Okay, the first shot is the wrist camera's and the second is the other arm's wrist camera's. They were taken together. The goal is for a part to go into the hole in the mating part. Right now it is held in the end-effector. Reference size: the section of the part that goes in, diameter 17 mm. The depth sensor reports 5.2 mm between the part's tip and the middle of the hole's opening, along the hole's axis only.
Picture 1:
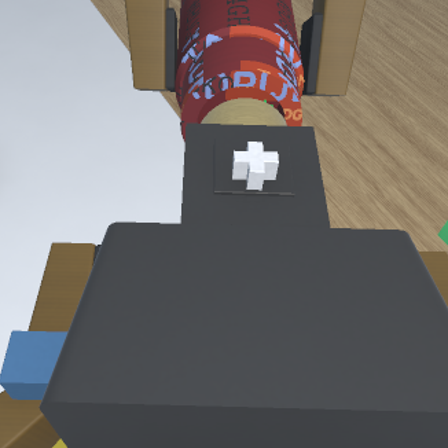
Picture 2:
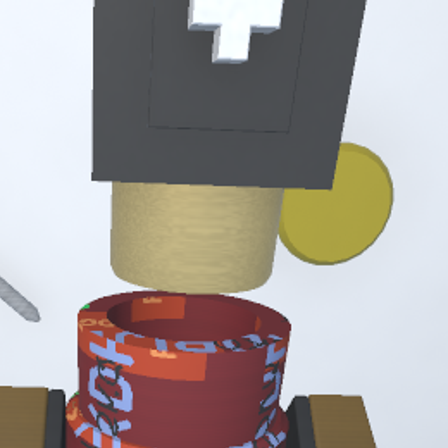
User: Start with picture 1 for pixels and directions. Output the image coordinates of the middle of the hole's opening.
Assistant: (240, 126)
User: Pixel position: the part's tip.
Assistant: (242, 136)
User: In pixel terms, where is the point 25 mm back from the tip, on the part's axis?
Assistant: (246, 239)
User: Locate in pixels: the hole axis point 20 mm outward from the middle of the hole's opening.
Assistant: (244, 200)
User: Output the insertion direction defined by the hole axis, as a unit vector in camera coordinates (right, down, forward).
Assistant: [0.01, -0.84, 0.54]
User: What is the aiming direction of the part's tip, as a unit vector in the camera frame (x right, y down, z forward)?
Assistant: [0.02, -0.84, 0.55]
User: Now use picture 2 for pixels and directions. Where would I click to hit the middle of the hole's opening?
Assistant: (183, 316)
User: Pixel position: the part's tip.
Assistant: (189, 273)
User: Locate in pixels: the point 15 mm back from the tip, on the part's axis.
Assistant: (203, 114)
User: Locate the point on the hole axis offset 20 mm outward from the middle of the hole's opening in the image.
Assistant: (198, 117)
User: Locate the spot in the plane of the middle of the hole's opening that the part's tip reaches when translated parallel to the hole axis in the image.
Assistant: (185, 321)
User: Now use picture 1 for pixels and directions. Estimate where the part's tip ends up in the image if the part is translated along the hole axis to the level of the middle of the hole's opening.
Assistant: (241, 118)
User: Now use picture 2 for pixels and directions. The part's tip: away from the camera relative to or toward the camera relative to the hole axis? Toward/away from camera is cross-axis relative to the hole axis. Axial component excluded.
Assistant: Toward
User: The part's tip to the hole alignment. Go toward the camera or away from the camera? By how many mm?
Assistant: 1.8 mm away
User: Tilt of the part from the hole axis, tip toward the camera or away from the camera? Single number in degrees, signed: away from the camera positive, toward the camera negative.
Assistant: 0
